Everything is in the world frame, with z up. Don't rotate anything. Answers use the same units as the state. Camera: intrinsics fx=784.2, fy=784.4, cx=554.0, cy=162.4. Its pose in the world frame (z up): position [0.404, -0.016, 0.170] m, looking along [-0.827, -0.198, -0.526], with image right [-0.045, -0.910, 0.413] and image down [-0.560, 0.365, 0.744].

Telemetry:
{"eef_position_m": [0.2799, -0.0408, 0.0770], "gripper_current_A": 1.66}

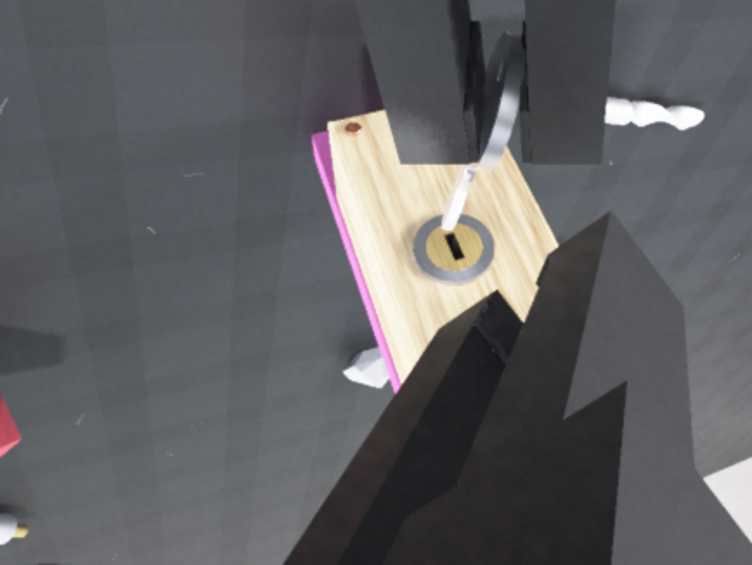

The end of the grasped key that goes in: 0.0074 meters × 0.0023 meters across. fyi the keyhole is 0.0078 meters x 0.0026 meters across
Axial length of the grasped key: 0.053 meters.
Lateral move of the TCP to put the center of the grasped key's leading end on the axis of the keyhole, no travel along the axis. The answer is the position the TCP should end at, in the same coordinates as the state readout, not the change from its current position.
[0.2795, -0.0428, 0.0777]
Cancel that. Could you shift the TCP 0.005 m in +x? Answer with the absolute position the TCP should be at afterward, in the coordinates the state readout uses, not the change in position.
[0.2849, -0.0408, 0.0770]
